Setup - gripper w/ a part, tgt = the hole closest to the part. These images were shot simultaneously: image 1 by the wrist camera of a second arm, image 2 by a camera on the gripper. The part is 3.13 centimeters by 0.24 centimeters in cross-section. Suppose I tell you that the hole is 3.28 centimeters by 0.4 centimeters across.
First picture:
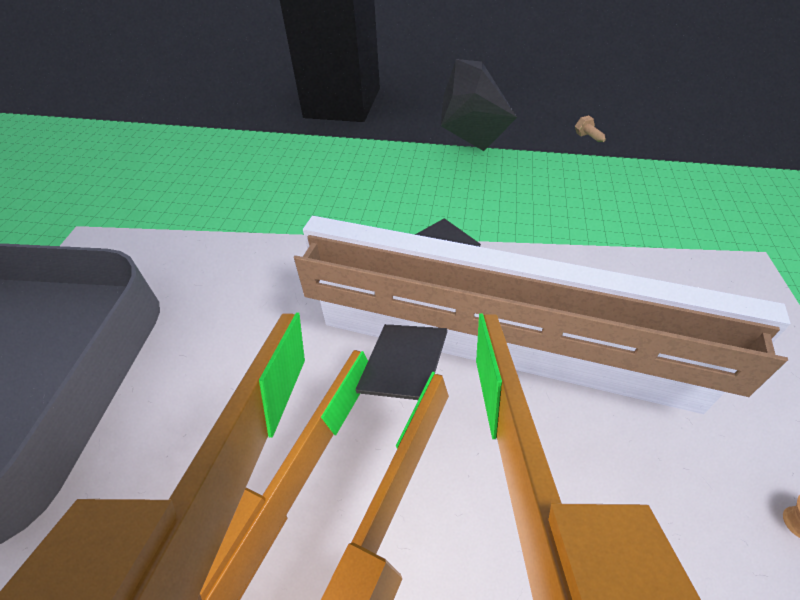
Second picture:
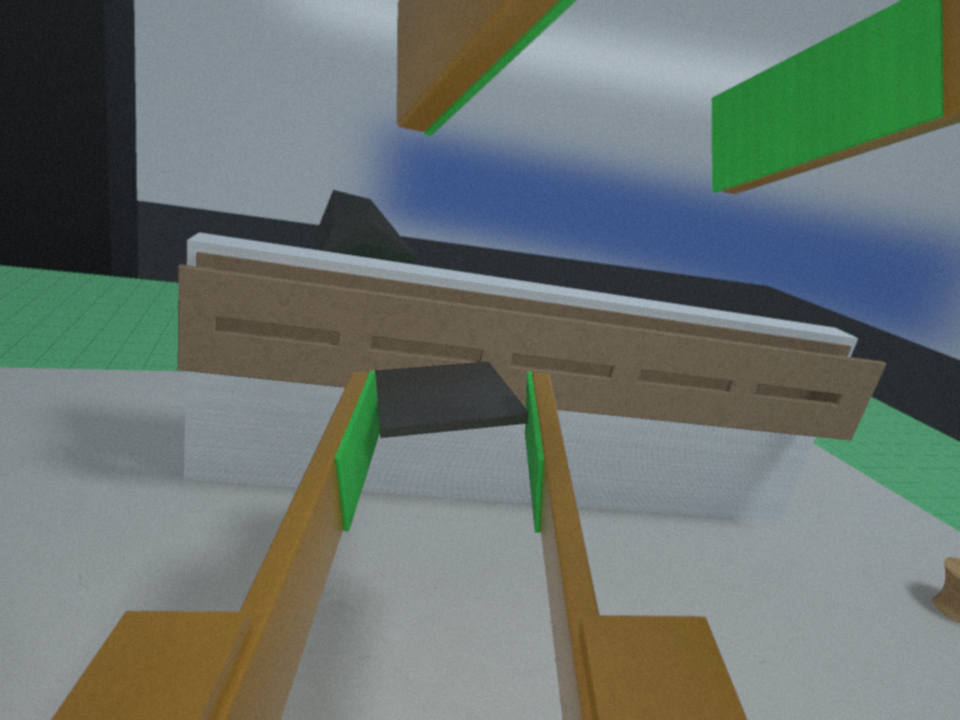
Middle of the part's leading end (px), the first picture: (415, 327)
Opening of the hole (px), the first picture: (423, 305)
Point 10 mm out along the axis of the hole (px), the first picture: (417, 320)
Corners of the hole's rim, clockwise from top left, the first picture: (391, 296), (455, 309), (454, 315), (392, 301)
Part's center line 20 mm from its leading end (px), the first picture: (404, 358)
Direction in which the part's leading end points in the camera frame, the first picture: [0.26, -0.65, 0.72]
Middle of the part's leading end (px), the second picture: (432, 369)
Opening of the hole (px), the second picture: (427, 350)
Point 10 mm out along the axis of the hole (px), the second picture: (430, 363)
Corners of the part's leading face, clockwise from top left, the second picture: (373, 370), (488, 361), (488, 369), (374, 378)
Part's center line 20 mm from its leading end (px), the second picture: (442, 393)
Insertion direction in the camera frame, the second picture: [-0.15, -0.37, 0.92]
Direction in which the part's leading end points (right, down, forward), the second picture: [-0.20, -0.26, 0.94]
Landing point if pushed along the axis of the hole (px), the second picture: (428, 350)
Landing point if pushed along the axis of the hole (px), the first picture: (423, 305)
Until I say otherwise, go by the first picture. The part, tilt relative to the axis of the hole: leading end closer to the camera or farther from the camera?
Farther
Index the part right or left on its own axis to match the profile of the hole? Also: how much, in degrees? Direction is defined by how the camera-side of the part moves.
11 degrees right
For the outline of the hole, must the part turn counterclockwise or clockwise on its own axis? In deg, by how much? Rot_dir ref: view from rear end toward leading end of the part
11 degrees clockwise
